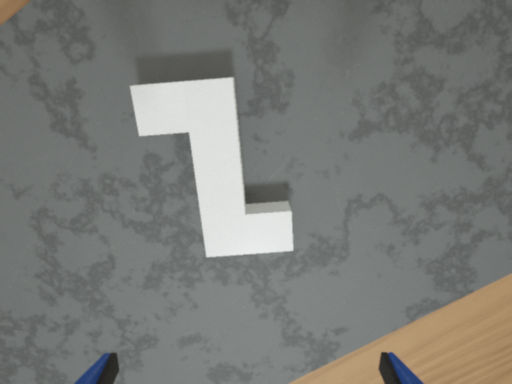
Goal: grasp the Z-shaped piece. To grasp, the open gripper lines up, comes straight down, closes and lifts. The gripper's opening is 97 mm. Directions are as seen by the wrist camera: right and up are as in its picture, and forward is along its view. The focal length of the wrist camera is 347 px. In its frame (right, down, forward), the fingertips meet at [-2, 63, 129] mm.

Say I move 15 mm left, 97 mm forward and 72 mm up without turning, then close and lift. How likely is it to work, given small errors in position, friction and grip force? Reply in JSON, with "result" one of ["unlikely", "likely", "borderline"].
{"result": "likely"}

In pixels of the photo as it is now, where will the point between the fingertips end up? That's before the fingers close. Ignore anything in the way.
[229, 178]

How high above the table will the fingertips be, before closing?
9 mm

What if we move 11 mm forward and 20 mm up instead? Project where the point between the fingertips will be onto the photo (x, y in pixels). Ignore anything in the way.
[250, 297]

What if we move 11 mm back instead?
[249, 376]

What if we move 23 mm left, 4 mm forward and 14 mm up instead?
[189, 319]

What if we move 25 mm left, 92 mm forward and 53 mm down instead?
[212, 374]

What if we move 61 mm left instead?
[84, 360]

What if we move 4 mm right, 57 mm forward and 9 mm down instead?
[258, 325]

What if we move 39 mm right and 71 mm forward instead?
[319, 300]
